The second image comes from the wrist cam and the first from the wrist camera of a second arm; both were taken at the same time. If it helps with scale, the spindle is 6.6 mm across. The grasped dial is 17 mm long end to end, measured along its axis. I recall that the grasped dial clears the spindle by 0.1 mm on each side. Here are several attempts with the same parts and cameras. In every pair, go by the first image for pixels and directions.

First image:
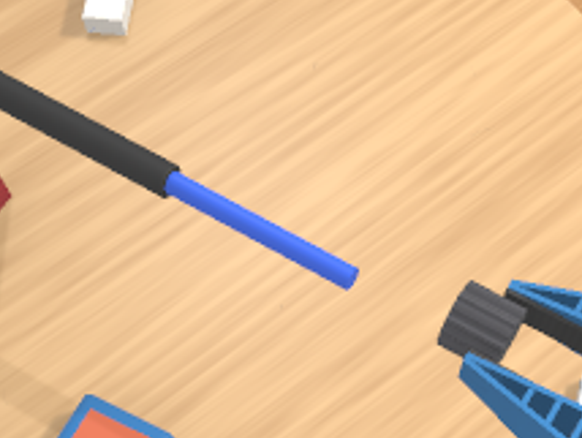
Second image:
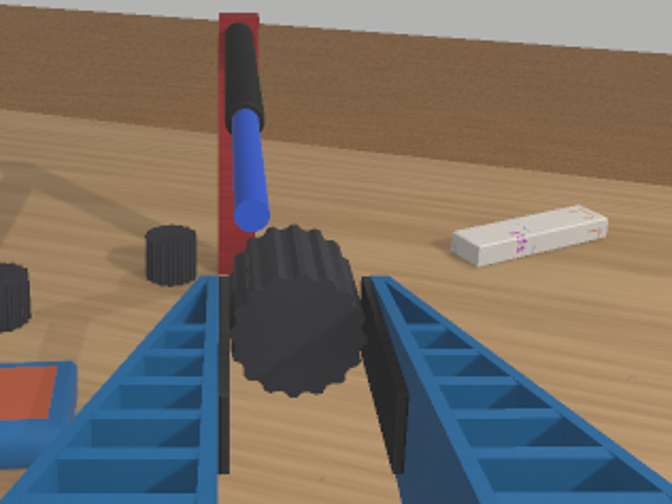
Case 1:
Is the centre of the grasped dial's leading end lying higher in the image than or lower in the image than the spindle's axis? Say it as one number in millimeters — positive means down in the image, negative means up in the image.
-5.0
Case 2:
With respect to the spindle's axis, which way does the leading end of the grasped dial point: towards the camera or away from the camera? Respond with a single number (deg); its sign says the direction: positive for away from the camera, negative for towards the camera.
0
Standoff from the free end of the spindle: 28.6 mm

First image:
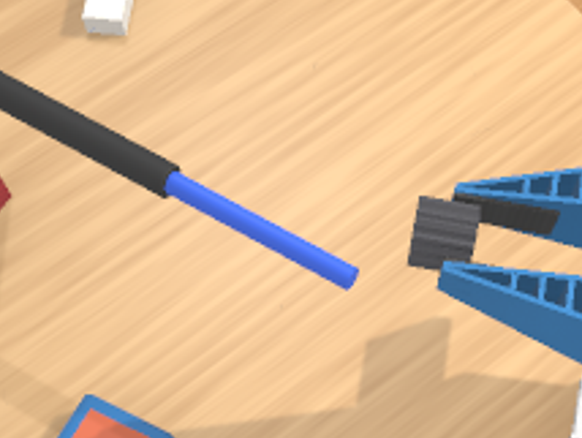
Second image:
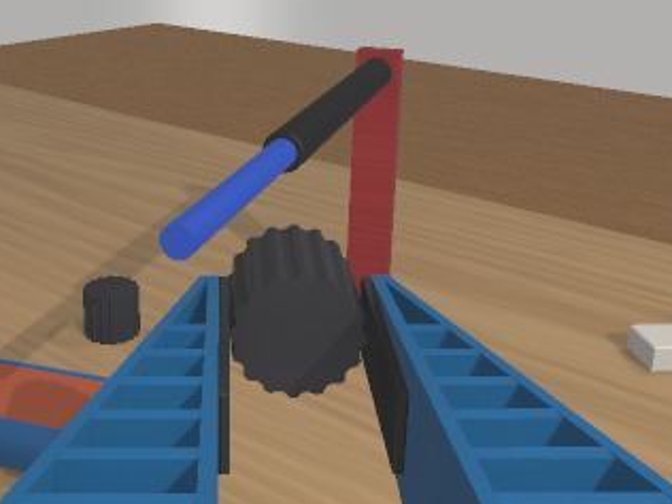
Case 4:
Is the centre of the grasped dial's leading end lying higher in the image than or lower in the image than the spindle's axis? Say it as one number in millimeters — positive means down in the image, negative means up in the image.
-19.0
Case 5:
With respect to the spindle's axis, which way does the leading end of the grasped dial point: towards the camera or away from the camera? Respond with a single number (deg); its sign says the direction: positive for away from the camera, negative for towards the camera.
-13
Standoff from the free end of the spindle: 6.5 mm

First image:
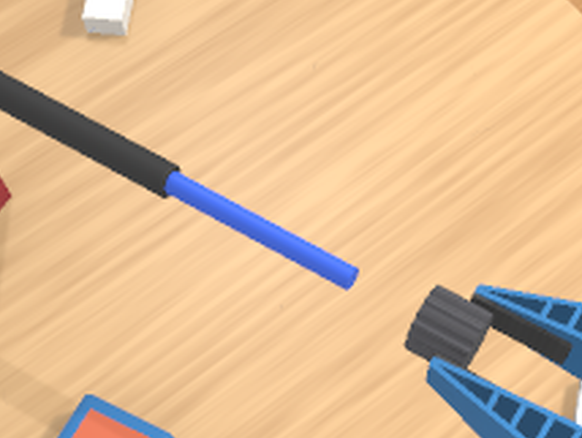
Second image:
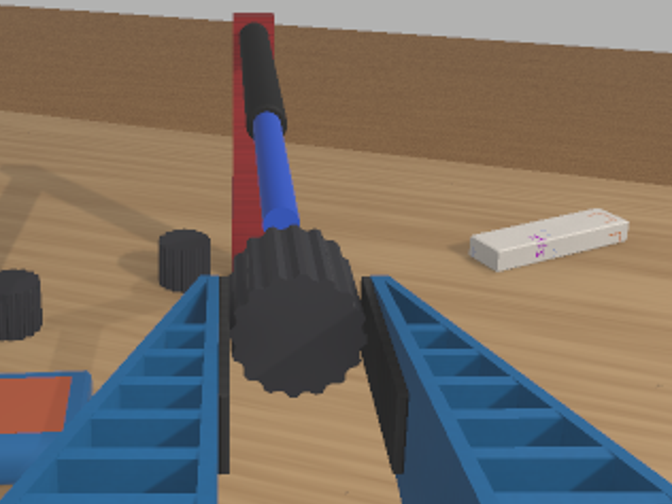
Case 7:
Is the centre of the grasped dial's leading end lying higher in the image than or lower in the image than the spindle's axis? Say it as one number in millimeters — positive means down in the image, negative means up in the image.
0.0
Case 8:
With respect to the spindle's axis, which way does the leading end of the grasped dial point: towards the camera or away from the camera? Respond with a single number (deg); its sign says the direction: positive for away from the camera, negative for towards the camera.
0
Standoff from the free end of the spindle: 21.5 mm
